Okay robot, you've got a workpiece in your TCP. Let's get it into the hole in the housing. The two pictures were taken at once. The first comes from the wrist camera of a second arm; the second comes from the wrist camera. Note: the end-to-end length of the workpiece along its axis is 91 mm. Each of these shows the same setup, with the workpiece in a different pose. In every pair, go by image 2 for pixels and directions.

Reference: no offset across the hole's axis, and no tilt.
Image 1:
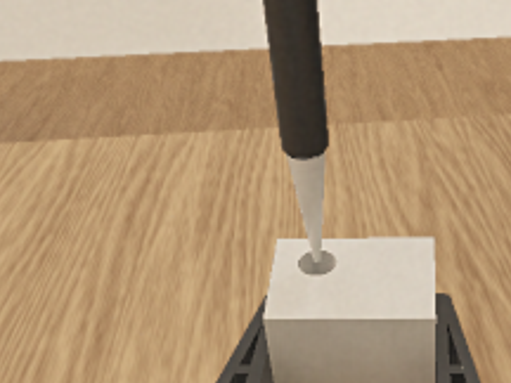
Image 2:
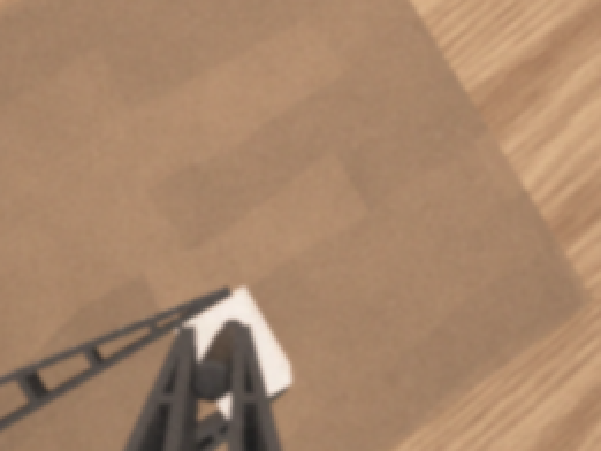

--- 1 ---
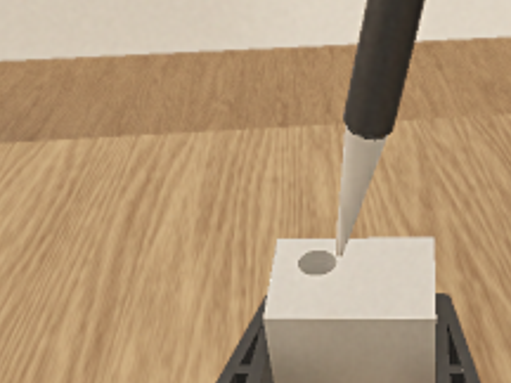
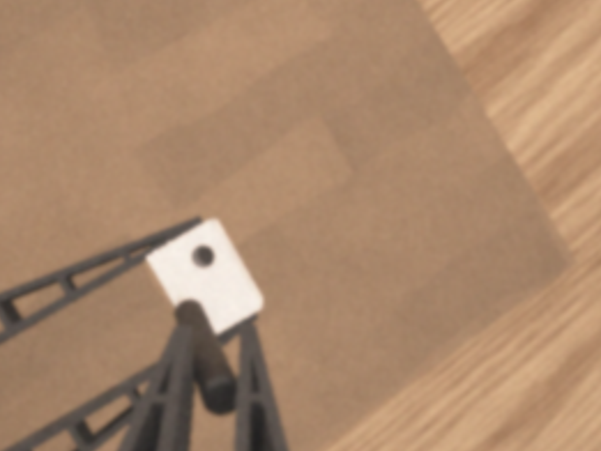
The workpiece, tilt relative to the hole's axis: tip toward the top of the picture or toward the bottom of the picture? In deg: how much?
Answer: Up, 9°

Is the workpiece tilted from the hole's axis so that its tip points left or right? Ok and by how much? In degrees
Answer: Left, 11°

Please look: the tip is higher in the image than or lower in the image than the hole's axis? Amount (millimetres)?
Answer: Lower, 9.5 mm

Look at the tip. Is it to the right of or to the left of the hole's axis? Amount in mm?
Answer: Left, 5.8 mm

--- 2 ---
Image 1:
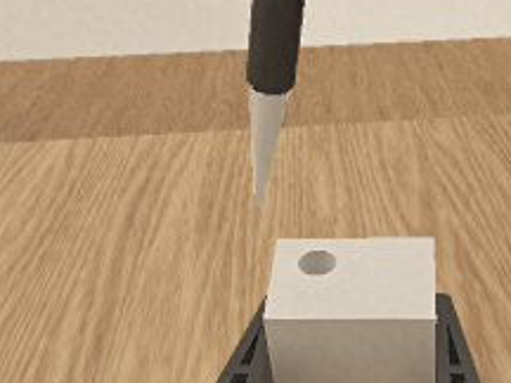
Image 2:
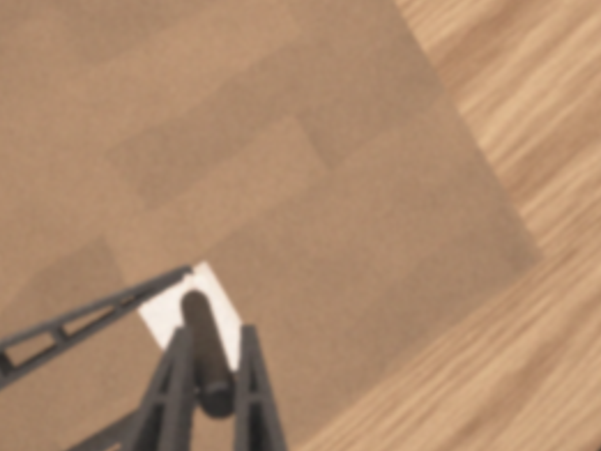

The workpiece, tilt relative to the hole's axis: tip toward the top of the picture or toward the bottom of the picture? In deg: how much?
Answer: Up, 9°

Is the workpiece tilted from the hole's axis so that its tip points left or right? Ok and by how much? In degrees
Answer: Left, 7°

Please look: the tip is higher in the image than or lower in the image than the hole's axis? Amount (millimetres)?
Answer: Higher, 11.2 mm

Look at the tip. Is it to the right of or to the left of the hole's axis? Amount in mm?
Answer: Left, 1.6 mm
